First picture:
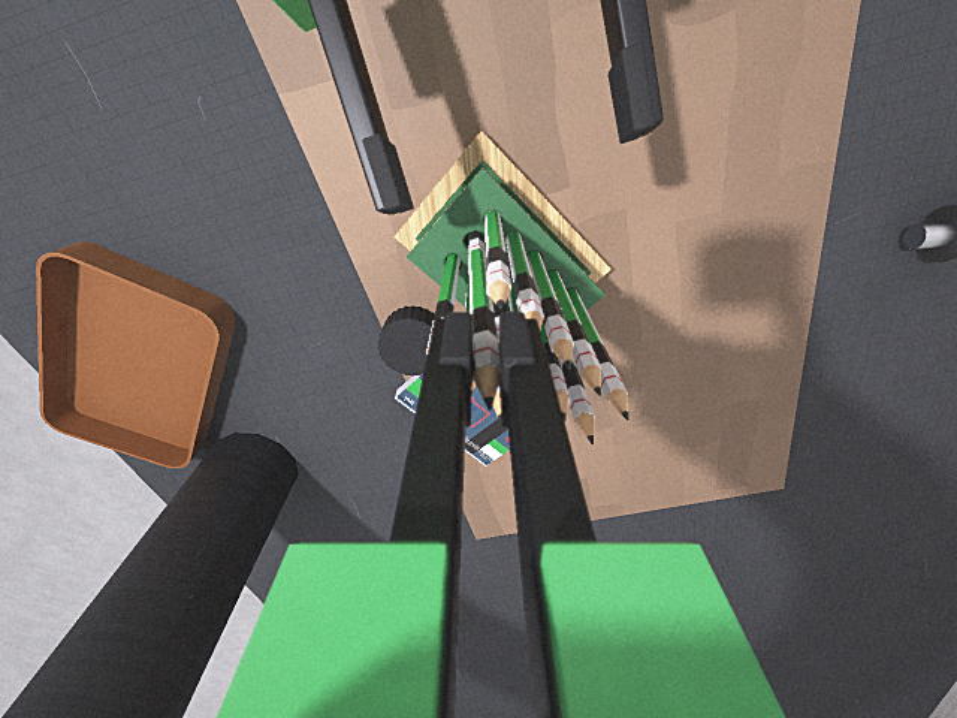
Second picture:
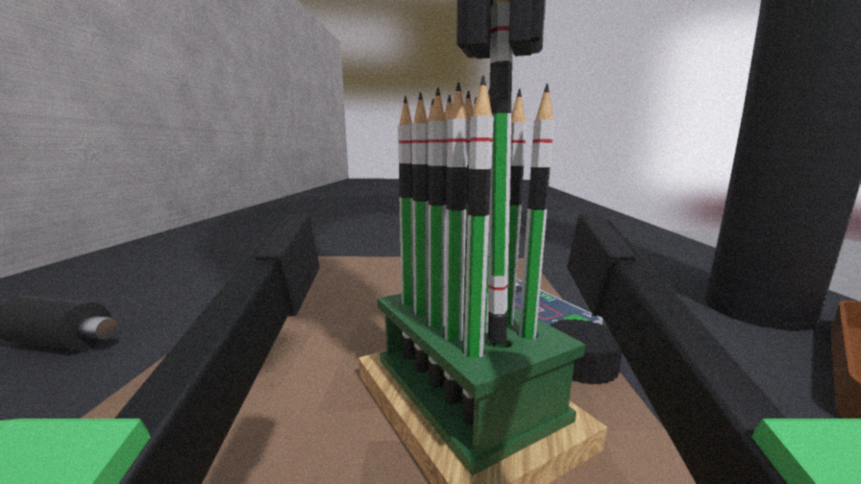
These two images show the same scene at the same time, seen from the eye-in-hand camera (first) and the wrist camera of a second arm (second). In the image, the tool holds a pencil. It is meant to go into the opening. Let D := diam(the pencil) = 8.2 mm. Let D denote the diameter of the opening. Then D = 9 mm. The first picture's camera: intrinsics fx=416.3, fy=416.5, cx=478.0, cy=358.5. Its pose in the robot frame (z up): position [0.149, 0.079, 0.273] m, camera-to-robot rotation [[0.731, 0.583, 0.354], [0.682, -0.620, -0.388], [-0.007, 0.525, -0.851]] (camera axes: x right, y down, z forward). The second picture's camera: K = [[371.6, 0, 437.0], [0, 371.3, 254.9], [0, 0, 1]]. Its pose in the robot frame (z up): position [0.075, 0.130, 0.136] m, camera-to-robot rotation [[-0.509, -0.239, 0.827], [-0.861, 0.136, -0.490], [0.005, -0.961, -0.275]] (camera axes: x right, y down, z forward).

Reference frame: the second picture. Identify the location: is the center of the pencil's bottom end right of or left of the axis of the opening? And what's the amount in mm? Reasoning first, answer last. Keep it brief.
Leading end at x=497, y=340, opening at x=501, y=341
Gap along the axis ≈ 1.8 mm
Pushed straight in, it lands at x=496, y=343
Its miss has a component of 4.7 px left
Scale that way ≈ 2.29 px/mm
Offset = 4.7 / 2.29 = 2.1 mm
Answer: 2.1 mm left
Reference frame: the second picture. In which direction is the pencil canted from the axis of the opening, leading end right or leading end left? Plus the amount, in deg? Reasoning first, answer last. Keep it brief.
Leading end at x=497, y=340
50 mm back along its center line: x=498, y=228
If it were straight, that would be at x=503, y=228
The difference has a component of 4.4 px left
At about 2.51 px/mm, that's 4.4 / 2.51 = 1.8 mm
Its back end leans asin(1.8 / 50) = 2° that way, so its leading end points right
Answer: 2 degrees right
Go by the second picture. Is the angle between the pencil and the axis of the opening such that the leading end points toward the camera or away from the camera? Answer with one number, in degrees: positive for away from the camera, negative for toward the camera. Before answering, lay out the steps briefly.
Leading end at x=497, y=340
50 mm back along its center line: x=498, y=228
If it were straight, that would be at x=503, y=228
The difference has a component of 0.0 px away from the camera
At about 0.5 px/mm, that's 0.0 / 0.5 = 0.0 mm
Its back end leans asin(0.0 / 50) = 0° that way
Answer: 0
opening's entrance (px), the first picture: x=472, y=241
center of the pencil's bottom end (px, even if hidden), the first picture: x=475, y=238
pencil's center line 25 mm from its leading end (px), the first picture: x=476, y=252
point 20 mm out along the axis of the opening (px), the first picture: x=471, y=253
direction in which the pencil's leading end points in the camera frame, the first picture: [-0.03, -0.52, 0.85]
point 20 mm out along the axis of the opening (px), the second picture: x=504, y=300
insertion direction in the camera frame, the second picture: [0.00, 0.96, 0.28]
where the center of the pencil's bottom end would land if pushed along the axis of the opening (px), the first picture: x=475, y=237
